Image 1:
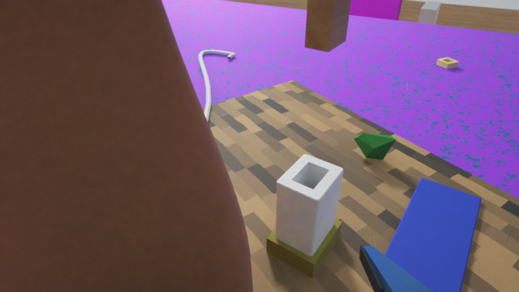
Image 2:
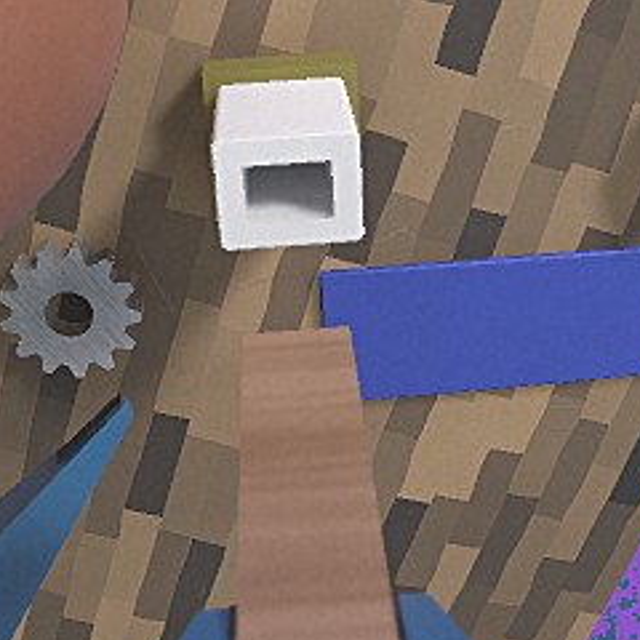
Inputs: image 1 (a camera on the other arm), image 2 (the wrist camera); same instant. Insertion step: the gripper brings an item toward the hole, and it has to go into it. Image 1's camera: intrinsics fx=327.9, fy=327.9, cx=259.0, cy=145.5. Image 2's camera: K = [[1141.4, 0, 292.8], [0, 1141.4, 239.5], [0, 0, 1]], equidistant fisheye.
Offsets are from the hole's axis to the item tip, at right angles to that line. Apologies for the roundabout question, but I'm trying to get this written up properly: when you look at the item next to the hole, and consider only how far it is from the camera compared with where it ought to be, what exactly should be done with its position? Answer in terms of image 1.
Move it farther from the camera
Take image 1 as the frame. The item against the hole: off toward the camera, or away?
toward the camera
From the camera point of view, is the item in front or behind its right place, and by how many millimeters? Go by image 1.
In front, 0.9 mm
